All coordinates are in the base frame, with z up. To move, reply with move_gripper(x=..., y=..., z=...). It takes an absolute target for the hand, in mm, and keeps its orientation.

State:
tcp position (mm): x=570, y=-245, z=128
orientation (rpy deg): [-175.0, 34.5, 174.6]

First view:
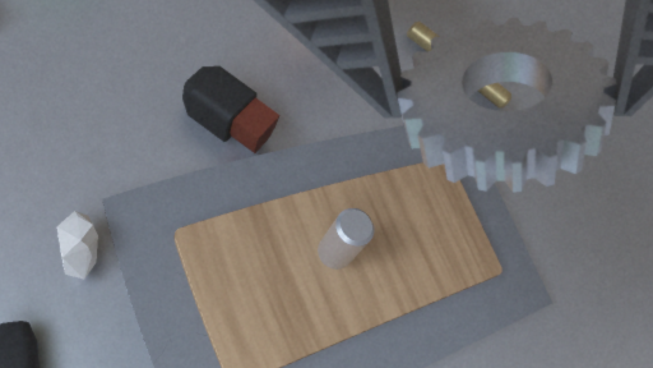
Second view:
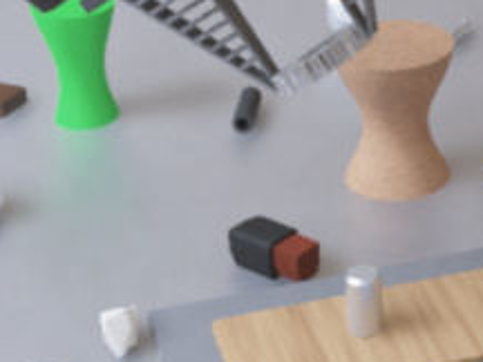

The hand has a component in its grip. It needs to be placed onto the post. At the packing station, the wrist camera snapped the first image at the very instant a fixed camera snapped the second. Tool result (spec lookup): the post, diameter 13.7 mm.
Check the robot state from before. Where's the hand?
x=570, y=-245, z=128

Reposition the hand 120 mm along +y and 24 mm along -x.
move_gripper(x=546, y=-125, z=128)

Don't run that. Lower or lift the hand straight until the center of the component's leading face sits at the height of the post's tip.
move_gripper(x=570, y=-245, z=35)
